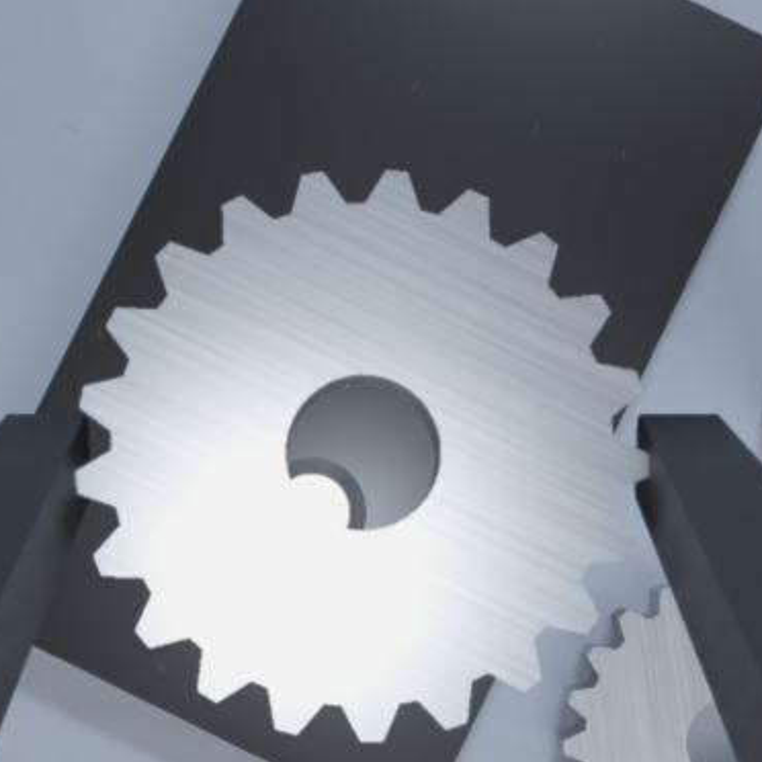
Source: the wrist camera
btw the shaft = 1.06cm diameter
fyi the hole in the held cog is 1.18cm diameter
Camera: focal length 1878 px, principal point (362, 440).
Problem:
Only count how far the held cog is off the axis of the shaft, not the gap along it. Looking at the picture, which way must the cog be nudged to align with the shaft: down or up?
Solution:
Down

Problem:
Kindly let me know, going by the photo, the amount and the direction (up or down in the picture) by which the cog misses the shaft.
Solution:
Up, 3.9 mm

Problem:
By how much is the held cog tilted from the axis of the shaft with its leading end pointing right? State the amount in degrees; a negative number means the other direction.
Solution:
-1

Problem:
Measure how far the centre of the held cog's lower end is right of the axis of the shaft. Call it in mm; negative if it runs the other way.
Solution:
4.8

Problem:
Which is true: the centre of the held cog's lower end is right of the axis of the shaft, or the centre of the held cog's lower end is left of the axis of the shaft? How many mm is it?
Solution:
right, 4.8 mm

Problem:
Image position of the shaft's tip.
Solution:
(311, 512)

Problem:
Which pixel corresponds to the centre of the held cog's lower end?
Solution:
(361, 459)

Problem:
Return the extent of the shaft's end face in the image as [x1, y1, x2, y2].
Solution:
[274, 475, 348, 549]

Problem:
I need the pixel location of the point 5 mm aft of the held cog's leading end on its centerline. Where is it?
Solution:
(362, 455)

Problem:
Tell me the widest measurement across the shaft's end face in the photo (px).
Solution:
74 px

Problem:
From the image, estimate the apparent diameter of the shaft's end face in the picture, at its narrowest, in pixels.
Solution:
74 px

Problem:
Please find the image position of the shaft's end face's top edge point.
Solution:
(311, 475)

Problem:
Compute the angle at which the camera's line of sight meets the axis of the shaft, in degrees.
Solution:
2°

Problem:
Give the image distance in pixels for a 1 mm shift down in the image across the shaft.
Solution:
10.4

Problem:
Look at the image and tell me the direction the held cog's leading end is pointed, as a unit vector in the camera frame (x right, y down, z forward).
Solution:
[-0.02, 0.06, 1.00]

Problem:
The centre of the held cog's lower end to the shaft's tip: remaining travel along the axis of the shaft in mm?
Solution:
Unclear when looking along the axis: roughly 25 to 44 mm. A look from the side would settle it.

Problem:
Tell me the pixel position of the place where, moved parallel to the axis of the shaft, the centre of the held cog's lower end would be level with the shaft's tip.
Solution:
(361, 471)
